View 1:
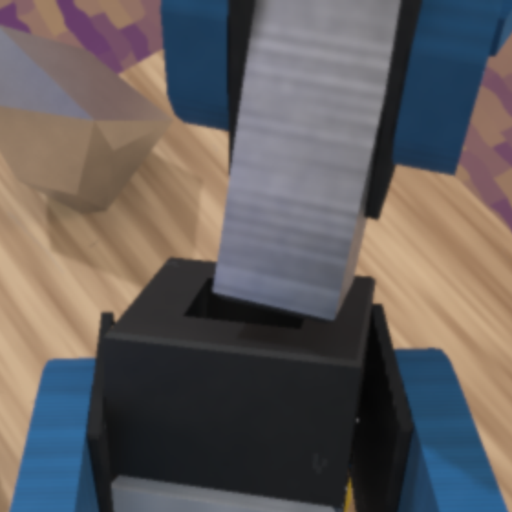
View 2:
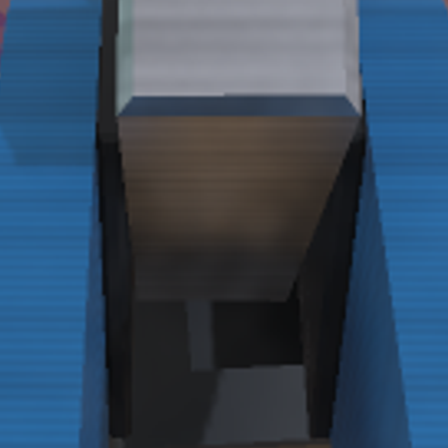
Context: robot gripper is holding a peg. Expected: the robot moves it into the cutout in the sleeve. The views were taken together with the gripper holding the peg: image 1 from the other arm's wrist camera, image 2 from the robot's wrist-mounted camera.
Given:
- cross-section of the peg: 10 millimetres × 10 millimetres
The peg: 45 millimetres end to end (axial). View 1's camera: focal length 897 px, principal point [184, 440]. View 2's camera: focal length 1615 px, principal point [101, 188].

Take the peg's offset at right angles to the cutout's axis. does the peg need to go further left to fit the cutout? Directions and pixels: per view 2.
no
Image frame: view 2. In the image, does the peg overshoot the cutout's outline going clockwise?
Yes.
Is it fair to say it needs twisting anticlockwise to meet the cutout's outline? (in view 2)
Yes
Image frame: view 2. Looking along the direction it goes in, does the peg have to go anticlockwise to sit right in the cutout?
Yes
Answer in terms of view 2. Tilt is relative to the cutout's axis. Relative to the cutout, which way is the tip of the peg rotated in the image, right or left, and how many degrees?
Right, 6 degrees
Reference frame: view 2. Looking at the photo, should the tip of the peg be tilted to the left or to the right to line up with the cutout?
To the left.
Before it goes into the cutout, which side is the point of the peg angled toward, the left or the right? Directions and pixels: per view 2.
It's angled toward the right.
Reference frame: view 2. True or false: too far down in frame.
False
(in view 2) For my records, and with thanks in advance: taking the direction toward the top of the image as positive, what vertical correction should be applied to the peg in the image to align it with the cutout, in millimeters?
-3.8 mm
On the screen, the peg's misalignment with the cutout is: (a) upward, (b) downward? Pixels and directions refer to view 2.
(a) upward
